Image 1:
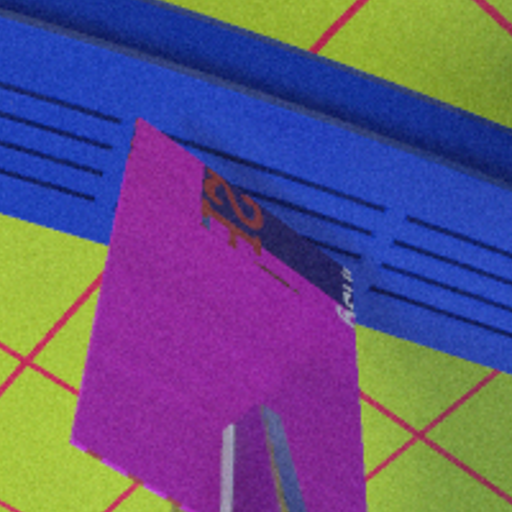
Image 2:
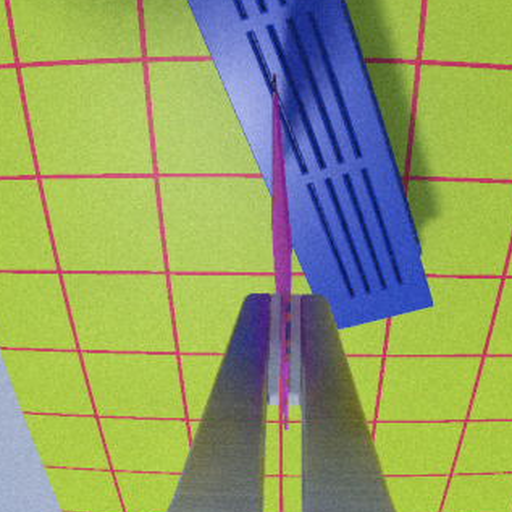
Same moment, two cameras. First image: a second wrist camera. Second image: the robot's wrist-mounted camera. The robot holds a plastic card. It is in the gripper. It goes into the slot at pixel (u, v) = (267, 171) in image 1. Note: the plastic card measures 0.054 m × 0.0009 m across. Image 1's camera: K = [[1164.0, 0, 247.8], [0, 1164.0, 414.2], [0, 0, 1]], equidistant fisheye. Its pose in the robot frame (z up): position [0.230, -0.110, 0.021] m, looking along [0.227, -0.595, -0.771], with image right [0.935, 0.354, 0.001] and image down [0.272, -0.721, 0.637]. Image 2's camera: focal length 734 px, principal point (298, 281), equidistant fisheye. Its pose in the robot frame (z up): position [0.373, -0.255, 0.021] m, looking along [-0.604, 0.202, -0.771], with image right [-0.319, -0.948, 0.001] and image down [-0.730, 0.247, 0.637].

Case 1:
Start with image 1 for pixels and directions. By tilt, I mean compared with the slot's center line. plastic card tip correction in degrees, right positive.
-2

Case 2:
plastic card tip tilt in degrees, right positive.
2

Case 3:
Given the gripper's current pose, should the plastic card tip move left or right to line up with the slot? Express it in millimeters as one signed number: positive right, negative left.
4

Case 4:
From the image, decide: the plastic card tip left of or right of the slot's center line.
Left

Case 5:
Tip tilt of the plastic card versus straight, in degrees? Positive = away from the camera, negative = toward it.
-3°

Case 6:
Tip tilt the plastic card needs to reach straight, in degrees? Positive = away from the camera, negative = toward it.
+3°

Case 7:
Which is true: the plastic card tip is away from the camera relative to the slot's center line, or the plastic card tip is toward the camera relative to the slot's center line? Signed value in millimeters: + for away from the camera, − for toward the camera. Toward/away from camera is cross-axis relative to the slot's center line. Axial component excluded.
-5

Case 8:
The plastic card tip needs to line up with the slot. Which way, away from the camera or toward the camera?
Away

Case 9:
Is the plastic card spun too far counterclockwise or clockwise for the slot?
Clockwise

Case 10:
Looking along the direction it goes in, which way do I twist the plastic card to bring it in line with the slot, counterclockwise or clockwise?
Twist it 20° counterclockwise.

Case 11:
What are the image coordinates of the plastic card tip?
(248, 198)

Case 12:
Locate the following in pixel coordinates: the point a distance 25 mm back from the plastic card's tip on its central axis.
(244, 273)

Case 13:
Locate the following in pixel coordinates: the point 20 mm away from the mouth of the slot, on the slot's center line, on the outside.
(269, 218)

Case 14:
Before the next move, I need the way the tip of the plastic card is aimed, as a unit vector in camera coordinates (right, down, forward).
[0.03, -0.68, 0.73]

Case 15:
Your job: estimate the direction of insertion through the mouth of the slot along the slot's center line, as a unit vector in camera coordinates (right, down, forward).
[0.00, -0.64, 0.77]

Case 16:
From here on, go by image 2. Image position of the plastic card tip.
(273, 154)

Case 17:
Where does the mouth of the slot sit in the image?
(279, 105)

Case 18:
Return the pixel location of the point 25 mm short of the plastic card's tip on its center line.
(276, 197)

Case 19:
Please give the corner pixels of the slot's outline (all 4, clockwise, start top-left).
(249, 36), (253, 35), (306, 169), (302, 170)

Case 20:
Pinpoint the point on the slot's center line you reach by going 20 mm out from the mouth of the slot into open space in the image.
(277, 134)

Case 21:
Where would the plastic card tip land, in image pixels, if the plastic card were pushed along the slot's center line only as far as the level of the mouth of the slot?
(275, 123)

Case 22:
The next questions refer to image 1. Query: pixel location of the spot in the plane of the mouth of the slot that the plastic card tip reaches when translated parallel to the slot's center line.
(248, 149)

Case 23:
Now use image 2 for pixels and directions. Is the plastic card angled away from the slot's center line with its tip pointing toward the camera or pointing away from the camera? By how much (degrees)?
Away, 1 deg

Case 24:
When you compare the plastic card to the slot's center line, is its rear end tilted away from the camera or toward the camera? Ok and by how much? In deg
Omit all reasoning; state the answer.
Toward, 1 deg
